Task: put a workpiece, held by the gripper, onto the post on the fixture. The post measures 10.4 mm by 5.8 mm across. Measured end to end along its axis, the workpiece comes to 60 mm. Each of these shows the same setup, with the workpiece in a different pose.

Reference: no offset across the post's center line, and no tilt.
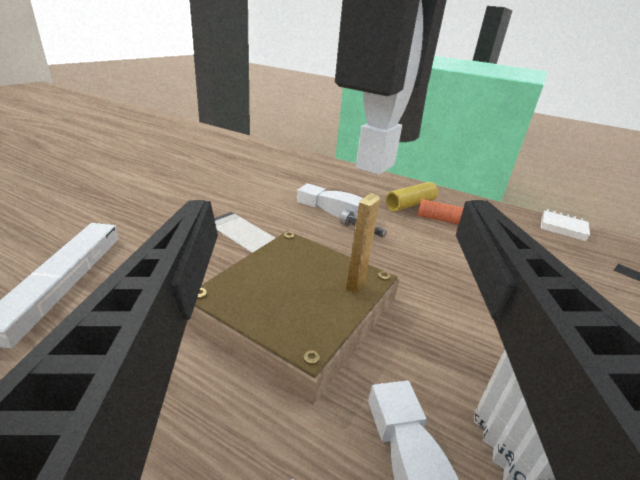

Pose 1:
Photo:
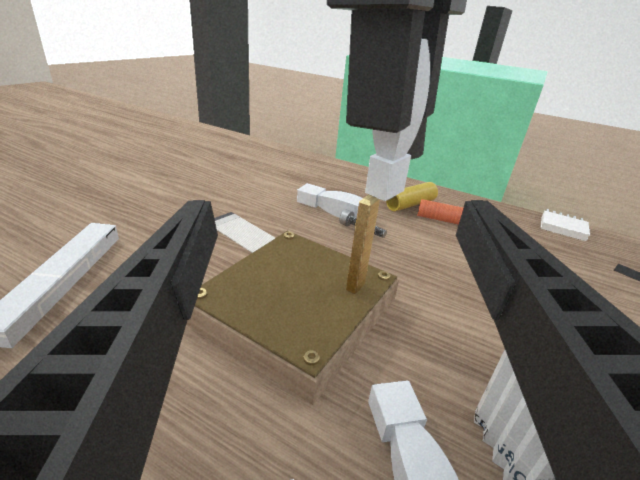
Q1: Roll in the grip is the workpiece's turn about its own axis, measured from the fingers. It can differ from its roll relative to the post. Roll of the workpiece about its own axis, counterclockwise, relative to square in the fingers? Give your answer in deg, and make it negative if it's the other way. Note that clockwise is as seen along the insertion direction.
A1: -10.1
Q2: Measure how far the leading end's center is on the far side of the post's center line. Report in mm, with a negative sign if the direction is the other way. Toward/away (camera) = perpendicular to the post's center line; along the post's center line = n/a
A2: 6
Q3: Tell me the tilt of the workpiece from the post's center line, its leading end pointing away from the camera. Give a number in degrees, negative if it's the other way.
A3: 1.9
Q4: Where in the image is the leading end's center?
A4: (384, 192)
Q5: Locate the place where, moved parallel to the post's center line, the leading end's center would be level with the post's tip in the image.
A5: (384, 192)

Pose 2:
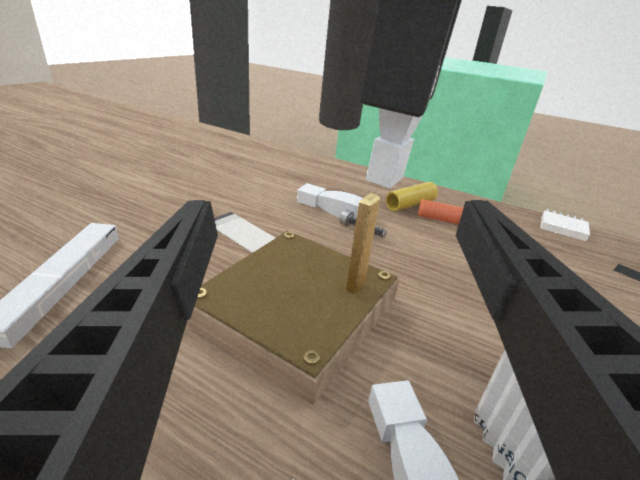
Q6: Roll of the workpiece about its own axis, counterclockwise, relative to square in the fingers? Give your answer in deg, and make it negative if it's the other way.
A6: -11.4
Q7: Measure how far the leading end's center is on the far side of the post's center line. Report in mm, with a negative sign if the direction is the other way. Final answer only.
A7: -2
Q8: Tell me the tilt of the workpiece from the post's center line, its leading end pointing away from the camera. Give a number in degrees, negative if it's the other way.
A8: 1.3
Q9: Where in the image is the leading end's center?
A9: (384, 178)
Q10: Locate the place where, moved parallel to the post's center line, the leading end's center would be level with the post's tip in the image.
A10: (380, 200)

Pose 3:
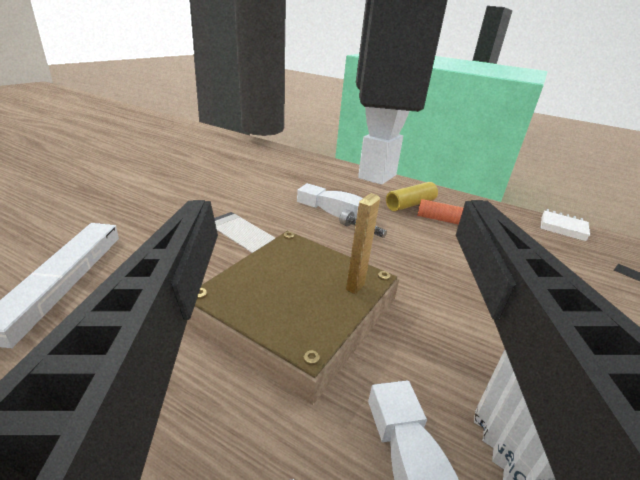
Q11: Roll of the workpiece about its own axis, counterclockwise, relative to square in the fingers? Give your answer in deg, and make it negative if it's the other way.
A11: -29.7
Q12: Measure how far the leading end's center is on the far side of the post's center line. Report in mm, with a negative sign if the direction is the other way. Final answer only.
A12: -1
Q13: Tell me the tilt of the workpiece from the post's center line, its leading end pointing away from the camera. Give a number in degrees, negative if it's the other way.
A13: -2.2
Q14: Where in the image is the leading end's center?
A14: (377, 176)
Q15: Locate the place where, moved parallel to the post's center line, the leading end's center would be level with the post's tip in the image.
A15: (373, 198)

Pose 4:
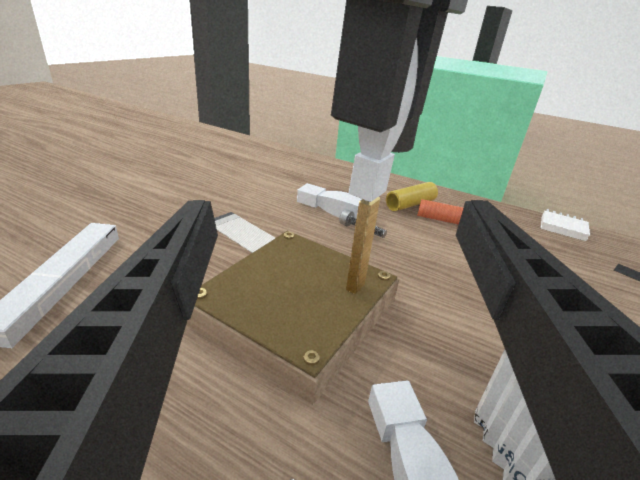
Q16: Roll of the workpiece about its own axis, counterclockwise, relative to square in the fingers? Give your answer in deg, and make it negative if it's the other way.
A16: 0.0
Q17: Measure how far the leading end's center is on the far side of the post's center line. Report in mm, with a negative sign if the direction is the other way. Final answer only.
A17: -1
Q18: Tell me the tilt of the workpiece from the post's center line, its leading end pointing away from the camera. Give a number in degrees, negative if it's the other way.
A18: 0.2
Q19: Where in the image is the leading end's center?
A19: (367, 192)
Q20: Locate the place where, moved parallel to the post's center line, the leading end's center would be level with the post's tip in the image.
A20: (366, 197)

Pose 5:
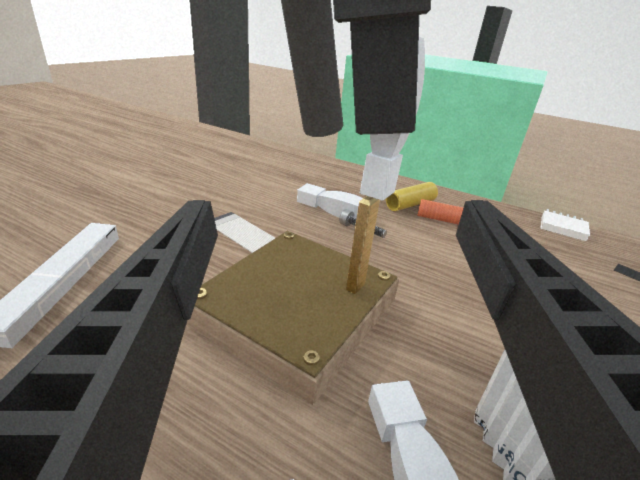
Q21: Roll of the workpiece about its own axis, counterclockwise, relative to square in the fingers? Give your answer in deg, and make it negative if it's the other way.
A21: -18.0
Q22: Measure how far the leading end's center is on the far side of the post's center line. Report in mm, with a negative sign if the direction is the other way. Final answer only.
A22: 2
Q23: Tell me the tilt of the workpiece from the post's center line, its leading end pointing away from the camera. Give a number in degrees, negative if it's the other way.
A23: -5.4
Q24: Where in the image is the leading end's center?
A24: (377, 192)
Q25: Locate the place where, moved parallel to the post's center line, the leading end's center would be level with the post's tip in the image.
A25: (376, 195)

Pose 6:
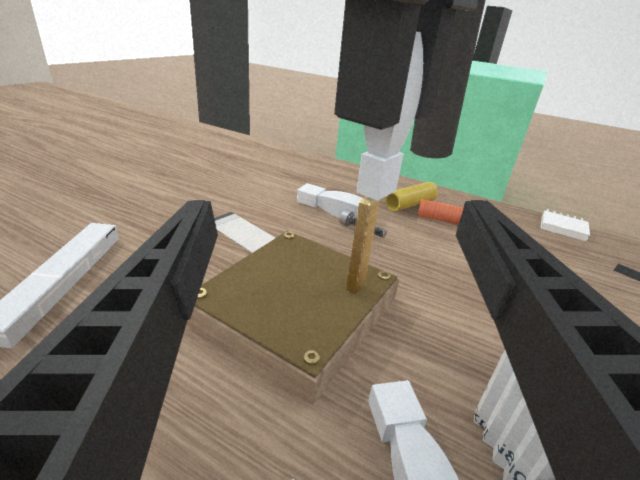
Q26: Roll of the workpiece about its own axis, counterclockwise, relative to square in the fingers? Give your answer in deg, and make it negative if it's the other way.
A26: 0.0
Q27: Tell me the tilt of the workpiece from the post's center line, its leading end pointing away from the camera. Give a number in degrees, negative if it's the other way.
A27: -0.1
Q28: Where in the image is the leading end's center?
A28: (376, 191)
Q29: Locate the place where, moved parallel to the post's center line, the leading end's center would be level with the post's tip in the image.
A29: (375, 197)

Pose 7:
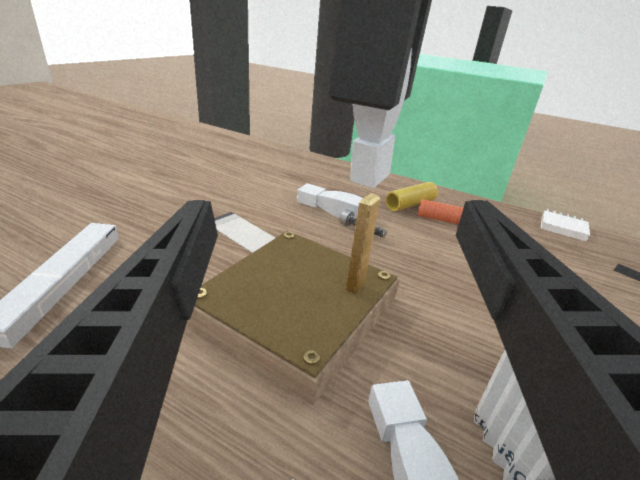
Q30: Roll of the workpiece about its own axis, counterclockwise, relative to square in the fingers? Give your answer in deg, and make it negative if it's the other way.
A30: -13.6
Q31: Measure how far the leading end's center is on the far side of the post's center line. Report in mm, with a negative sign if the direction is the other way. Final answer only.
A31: -4
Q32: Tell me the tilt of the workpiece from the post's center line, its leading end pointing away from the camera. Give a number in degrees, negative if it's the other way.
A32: 4.9
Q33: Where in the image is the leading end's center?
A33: (370, 177)
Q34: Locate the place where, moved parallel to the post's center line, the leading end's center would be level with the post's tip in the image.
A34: (366, 200)
